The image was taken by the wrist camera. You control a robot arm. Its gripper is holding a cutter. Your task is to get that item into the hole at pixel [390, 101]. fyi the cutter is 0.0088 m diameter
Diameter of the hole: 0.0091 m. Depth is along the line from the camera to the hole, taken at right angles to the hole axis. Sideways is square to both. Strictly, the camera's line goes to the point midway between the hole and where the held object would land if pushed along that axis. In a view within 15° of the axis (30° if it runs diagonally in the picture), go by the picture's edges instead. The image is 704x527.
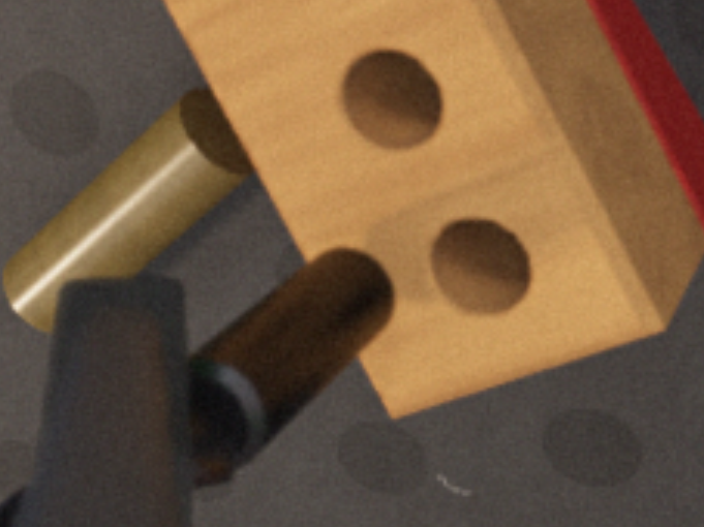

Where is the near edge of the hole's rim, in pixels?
(423, 66)
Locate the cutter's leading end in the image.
(350, 292)
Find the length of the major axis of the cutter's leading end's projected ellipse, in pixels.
80 px
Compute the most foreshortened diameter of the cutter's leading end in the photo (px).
71 px
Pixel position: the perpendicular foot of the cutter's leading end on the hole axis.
(377, 114)
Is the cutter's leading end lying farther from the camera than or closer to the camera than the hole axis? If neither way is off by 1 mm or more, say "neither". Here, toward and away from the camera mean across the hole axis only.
Farther
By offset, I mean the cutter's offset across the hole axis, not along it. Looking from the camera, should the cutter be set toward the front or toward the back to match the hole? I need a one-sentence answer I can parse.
It should be set toward the front.
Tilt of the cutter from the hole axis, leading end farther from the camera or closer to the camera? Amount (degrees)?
Farther, 7 degrees
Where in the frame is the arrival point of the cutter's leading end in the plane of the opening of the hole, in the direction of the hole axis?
(363, 277)
